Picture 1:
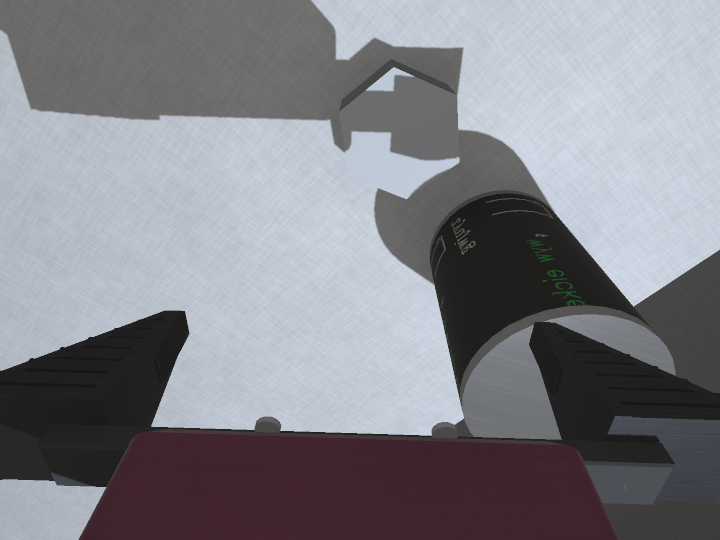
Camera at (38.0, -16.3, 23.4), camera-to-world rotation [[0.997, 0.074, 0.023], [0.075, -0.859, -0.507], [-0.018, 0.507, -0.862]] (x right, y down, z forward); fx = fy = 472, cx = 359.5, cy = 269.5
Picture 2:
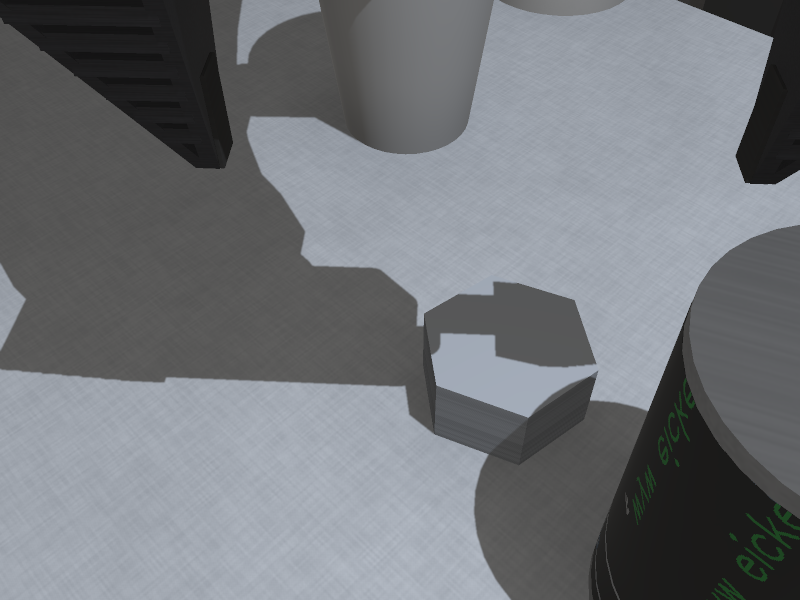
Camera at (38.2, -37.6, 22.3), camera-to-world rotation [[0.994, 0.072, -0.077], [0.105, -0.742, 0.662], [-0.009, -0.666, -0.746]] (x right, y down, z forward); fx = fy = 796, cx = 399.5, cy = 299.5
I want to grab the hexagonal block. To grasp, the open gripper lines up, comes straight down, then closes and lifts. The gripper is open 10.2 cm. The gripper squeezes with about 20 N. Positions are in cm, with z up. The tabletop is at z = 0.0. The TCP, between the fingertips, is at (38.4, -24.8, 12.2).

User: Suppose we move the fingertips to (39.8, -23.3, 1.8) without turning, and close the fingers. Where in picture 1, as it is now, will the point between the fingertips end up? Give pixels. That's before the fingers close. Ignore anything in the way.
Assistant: (394, 168)

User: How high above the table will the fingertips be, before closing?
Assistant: 1.8 cm

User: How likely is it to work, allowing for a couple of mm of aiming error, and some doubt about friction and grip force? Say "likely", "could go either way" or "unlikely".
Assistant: could go either way
